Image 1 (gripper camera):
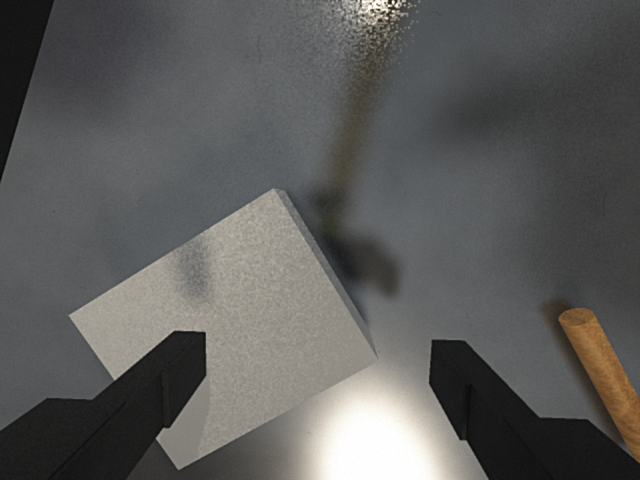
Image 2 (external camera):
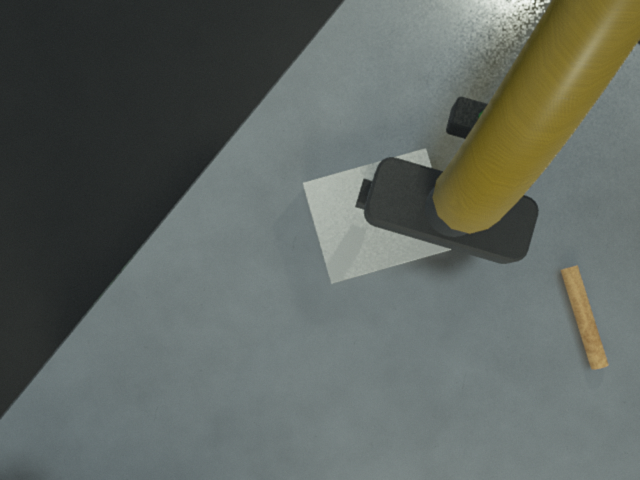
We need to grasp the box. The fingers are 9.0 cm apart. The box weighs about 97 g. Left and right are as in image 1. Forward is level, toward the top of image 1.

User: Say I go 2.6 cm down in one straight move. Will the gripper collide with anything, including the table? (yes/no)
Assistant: yes
